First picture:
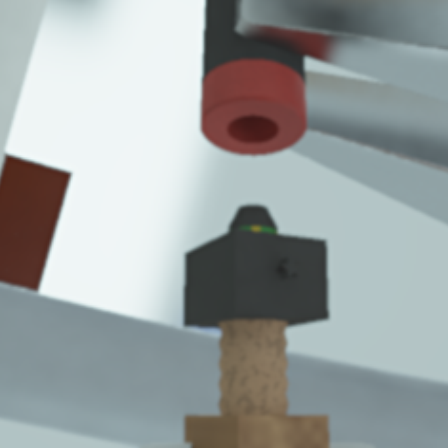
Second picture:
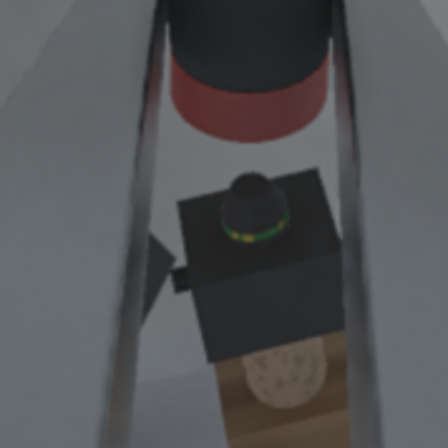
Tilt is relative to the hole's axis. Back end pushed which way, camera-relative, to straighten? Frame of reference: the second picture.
Away from the camera.

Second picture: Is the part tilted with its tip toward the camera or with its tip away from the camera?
It's tilted 3.7° with its tip away from the camera.

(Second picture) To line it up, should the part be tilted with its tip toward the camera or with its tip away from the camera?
Tilt it 3.7° with its tip toward the camera.

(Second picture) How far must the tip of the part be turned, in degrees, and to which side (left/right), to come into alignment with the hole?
9.8 degrees, right
